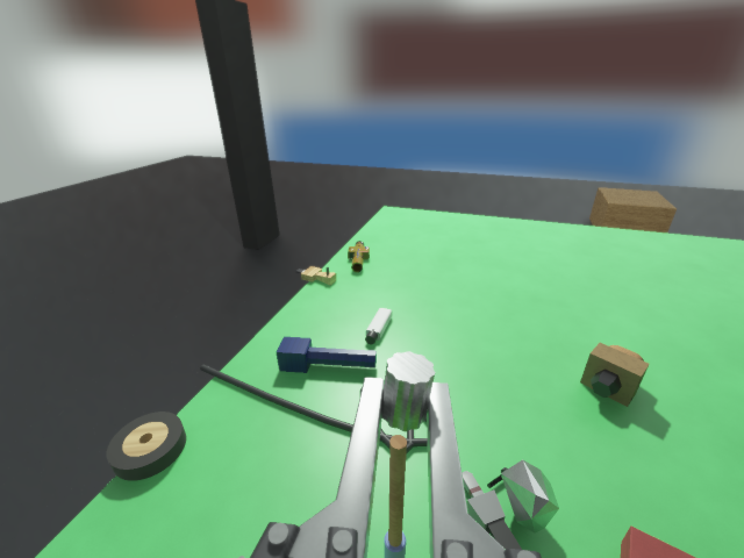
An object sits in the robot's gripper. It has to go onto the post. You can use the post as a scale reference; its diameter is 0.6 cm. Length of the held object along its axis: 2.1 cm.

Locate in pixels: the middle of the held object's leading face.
x=403, y=413
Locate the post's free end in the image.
x=398, y=441
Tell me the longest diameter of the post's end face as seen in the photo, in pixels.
17 px
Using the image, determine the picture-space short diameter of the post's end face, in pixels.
14 px
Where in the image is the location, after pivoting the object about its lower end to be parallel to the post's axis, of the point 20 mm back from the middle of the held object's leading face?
x=404, y=369
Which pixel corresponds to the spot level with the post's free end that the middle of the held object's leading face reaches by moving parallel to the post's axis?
x=402, y=434
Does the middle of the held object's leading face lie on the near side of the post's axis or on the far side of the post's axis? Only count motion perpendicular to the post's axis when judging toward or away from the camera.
Far side
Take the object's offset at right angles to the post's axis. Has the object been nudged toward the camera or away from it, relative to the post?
Away from it
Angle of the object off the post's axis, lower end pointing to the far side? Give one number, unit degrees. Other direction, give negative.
-3
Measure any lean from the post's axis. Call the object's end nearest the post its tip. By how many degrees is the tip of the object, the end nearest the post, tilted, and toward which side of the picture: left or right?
5° to the left
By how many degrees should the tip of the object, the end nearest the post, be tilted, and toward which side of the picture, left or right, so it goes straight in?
5° to the right
